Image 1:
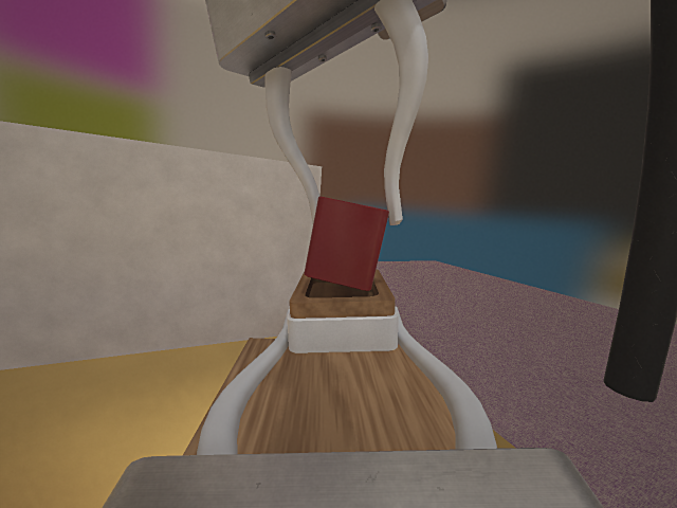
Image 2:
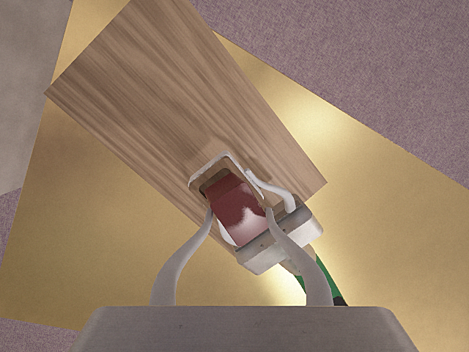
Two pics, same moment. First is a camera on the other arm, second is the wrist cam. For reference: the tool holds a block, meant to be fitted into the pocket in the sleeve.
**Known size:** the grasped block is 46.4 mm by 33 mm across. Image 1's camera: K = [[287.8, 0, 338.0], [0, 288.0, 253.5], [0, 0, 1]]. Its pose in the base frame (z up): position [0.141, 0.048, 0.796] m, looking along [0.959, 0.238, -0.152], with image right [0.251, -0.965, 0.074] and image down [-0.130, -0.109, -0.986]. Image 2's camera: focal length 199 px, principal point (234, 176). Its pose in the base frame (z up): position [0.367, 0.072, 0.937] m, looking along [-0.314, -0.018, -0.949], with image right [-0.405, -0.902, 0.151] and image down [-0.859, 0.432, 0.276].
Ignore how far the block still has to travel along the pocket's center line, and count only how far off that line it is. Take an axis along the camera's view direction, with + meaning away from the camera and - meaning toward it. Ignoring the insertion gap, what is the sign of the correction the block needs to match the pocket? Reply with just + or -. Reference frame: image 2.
-
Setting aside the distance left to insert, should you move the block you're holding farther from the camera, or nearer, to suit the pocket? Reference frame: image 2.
Nearer
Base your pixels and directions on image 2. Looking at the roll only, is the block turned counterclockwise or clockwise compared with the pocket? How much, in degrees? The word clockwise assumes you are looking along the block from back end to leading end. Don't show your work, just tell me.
8.6° clockwise
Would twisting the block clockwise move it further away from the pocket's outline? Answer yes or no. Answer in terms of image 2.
Yes
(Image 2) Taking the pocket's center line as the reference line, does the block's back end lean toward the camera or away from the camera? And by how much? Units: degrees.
7.2° toward
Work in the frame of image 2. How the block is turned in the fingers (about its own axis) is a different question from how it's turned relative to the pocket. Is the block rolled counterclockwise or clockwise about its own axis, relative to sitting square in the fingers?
counterclockwise
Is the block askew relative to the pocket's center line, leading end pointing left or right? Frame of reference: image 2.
left
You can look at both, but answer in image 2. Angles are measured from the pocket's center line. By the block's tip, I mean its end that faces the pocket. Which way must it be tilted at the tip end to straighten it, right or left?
right
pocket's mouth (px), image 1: (341, 282)
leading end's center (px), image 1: (342, 273)
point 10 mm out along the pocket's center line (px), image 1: (341, 265)
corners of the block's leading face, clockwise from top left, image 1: (302, 275), (322, 260), (373, 271), (369, 292)
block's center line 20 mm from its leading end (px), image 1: (350, 237)
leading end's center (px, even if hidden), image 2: (230, 200)
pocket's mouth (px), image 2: (227, 195)
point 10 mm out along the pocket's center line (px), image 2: (228, 200)
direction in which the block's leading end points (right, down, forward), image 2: [-0.26, -0.21, 0.94]
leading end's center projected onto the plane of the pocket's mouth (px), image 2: (230, 197)
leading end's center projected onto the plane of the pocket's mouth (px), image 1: (342, 284)
